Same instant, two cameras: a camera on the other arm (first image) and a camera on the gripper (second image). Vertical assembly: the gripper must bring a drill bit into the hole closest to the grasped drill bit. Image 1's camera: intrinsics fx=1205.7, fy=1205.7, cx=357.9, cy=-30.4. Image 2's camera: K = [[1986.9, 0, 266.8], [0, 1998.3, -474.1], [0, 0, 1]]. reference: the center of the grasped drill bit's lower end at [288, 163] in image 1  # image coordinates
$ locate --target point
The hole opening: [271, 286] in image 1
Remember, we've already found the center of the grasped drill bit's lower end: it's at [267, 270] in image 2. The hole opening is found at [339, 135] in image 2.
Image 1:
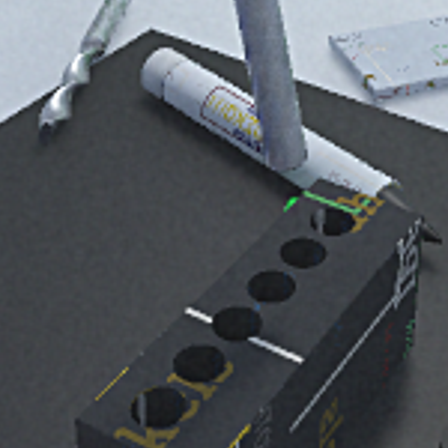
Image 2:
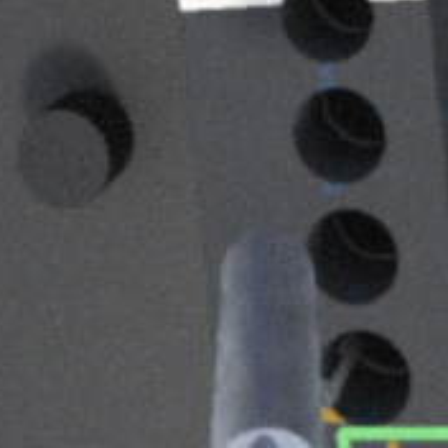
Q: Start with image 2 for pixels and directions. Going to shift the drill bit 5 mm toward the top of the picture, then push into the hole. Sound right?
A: Not yet. Tilt the drill bit's rear end 14° left, pivoting on its leading end. Then make that move, and guide it straight in.
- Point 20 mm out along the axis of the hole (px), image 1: [272, 224]
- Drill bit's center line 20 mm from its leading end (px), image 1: [273, 90]
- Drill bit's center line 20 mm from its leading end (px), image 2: [267, 342]
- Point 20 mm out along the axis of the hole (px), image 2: [304, 182]
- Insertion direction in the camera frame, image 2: [0.25, 0.01, 0.97]
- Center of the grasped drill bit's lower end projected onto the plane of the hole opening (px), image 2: [335, 174]
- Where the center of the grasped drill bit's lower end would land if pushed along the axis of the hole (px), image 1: [285, 277]
